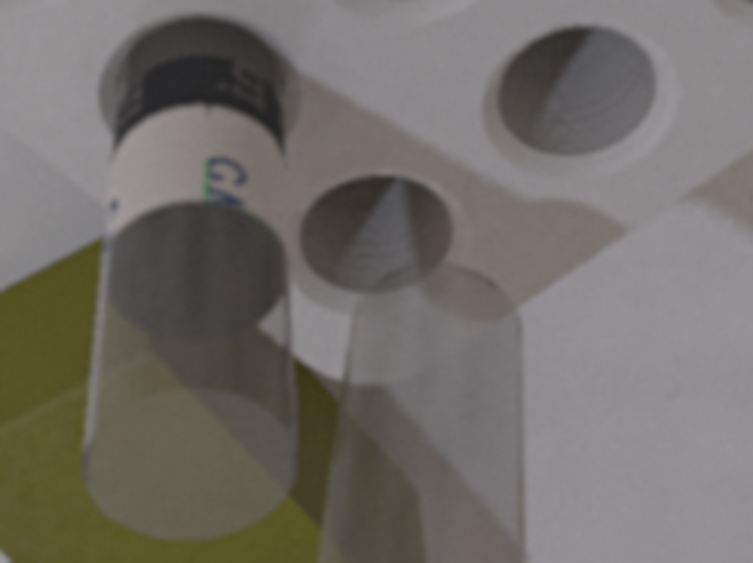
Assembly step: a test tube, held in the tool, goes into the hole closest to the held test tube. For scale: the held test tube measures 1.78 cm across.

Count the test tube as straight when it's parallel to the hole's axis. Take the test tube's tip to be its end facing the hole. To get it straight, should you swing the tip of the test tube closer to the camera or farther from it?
closer
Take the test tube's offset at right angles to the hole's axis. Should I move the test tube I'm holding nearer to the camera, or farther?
I should move it farther.
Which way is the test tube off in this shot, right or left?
It's off to the right.
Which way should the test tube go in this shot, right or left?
It should go left.
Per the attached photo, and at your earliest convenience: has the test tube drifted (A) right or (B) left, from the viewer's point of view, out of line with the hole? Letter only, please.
A
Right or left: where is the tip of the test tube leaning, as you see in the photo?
right
